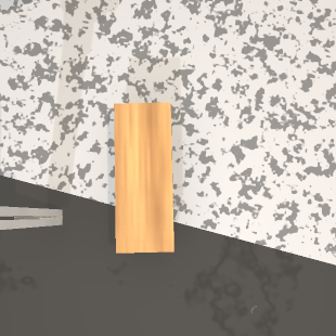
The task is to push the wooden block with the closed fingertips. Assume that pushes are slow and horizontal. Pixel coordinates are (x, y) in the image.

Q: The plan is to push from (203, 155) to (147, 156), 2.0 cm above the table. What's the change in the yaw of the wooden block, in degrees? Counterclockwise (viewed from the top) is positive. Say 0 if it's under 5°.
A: 22

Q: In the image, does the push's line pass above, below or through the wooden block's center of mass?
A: Above it

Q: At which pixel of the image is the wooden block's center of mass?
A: (145, 179)
